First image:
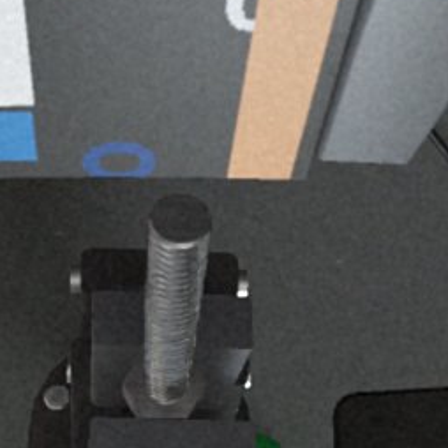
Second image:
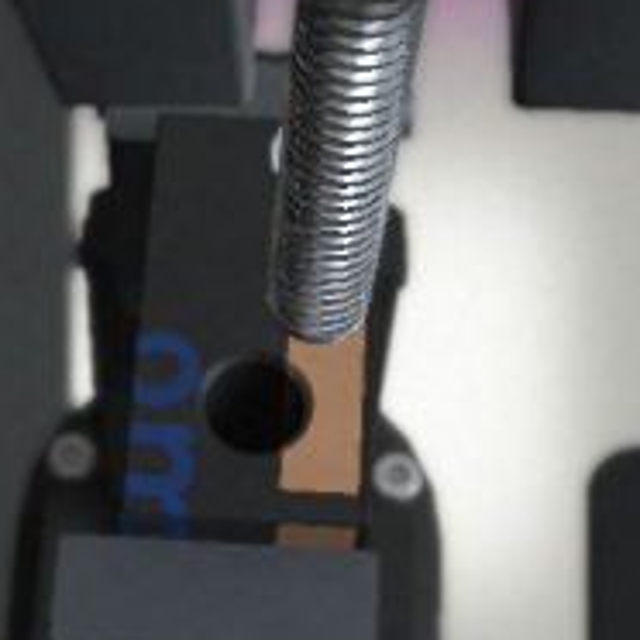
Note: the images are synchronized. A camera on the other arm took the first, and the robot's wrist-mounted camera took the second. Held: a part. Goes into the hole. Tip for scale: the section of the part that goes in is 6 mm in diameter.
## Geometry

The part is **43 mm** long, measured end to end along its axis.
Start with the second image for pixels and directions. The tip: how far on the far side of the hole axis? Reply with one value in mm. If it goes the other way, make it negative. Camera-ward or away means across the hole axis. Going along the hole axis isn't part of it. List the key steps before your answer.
The second image: tip at (317, 301), hole at (254, 403)
The first image: tip at (180, 218), hole at (197, 102)
Let g be the gap along the axis, d the offset away from the second image's camera, and s the offset to the right in the second image
s ≈ 3.2 mm
In the second image it looks 6.1 mm out along the axis: 0.43 g + 0.9 d - 0.03 s = 6.1
In the first image it looks 10.7 mm out along the axis: 0.64 g + 0.13 d + 0.76 s = 10.7
Solving: g = 12.8 mm, d = 0.8 mm
Answer: +0.8
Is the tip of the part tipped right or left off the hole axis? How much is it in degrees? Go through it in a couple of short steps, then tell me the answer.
Tip at (317, 301)
20 mm back along its center line: (344, 112)
If it were straight, that would be at (341, 107)
The difference has a component of 3.0 px right
At about 20.76 px/mm, that's 3.0 / 20.76 = 0.1 mm
Its rear end leans asin(0.1 / 20) = 0° that way
Answer: 0°
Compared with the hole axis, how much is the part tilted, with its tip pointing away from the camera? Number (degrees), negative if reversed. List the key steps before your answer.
If it were straight, the part would be seen about 29° from end-on
It's seen about 28° from end-on
Its rear end leans 29 - 28 = 1° towards the camera, so its tip points away from the camera
Answer: +1
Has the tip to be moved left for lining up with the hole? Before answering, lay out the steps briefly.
Tip at (317, 301), hole at (254, 403)
Gap along the axis ≈ 12.8 mm
Pushed straight in, it lands at (306, 396)
Its miss has a component of 50.4 px right
Scale that way ≈ 15.69 px/mm
Offset = 50.4 / 15.69 = 3.2 mm
Answer: yes
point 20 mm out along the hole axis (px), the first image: (181, 230)
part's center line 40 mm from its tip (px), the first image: (164, 389)
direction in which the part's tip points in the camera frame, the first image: [-0.01, -0.37, -0.93]
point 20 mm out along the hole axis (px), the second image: (265, 246)
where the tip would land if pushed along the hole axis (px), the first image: (190, 133)
